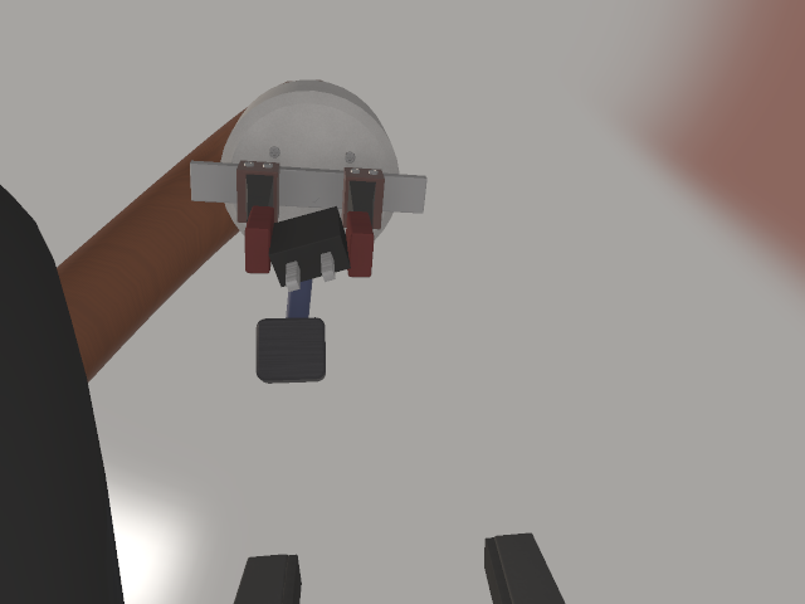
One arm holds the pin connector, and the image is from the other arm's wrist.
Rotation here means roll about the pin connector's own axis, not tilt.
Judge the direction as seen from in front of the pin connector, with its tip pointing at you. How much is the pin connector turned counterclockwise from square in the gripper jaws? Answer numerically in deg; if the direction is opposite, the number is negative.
19

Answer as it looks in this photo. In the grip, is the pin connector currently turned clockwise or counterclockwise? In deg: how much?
Counterclockwise, 19 deg
